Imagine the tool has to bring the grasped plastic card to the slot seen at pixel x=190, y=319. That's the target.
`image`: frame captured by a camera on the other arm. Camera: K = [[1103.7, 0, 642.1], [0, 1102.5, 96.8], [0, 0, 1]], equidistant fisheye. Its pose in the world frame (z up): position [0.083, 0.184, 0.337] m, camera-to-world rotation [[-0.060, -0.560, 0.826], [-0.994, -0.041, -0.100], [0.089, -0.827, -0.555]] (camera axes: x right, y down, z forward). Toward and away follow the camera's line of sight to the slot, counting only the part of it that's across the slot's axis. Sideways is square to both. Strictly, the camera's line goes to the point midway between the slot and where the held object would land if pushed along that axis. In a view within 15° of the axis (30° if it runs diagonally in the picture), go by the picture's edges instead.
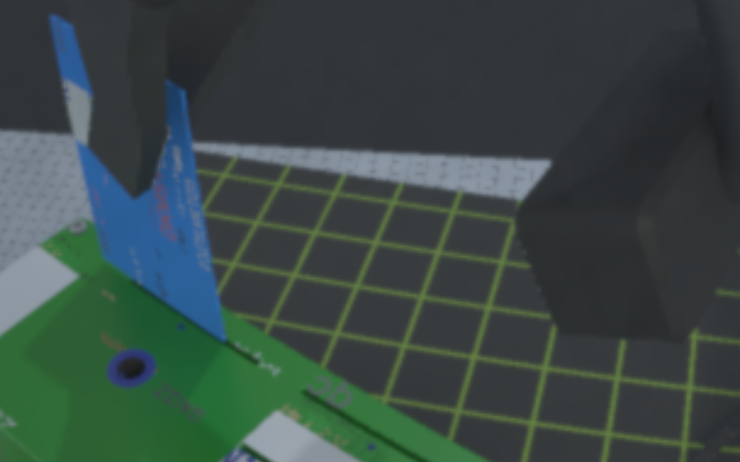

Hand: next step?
Shift the grasped plastic card 6.8 mm right and 10.5 mm to the near side. Then push it straight in.

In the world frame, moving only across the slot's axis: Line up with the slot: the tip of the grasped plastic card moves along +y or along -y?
-y

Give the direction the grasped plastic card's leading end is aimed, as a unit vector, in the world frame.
[0.02, 0.03, -1.00]

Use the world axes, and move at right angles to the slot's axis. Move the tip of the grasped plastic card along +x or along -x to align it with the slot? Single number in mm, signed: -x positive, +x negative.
6.6

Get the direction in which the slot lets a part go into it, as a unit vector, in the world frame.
[0.00, 0.00, -1.00]

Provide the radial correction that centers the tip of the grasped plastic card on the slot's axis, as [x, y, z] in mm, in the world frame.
[-6.6, -10.6, 0.0]

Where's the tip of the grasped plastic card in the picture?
(161, 297)

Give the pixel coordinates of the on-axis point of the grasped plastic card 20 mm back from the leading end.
(150, 248)

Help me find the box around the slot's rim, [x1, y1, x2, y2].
[129, 278, 259, 364]

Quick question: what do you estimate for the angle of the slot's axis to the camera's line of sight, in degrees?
46

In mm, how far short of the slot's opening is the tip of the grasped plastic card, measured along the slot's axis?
1.2 mm

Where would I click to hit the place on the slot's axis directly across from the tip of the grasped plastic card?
(190, 316)

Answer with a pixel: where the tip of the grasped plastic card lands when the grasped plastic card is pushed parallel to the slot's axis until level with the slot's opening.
(162, 300)
